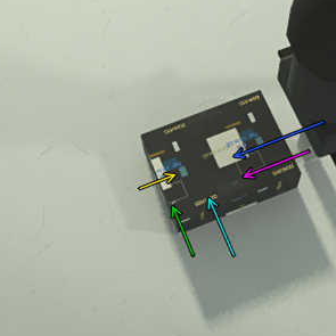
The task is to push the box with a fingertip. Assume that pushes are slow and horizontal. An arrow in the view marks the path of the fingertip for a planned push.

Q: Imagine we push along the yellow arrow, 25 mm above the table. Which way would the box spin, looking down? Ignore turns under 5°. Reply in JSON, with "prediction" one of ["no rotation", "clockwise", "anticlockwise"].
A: {"prediction": "no rotation"}
